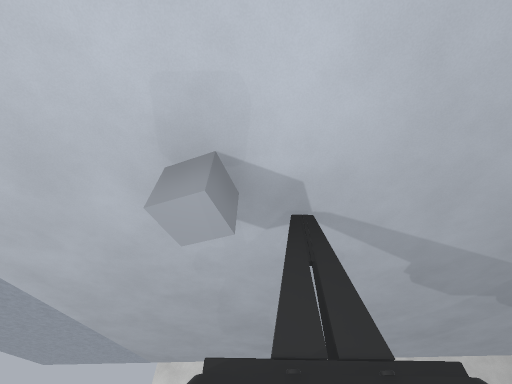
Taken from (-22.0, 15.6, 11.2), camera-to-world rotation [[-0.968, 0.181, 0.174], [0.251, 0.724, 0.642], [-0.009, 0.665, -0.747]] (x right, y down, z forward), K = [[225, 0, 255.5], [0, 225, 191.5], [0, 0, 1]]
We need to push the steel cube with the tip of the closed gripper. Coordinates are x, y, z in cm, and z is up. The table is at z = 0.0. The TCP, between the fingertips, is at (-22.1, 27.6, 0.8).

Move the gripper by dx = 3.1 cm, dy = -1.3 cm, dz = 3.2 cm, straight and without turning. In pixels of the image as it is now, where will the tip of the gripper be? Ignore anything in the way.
(251, 252)

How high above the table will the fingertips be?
3.9 cm

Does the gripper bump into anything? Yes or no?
No

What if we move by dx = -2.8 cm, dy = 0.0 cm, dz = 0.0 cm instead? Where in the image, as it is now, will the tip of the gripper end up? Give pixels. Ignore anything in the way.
(343, 210)
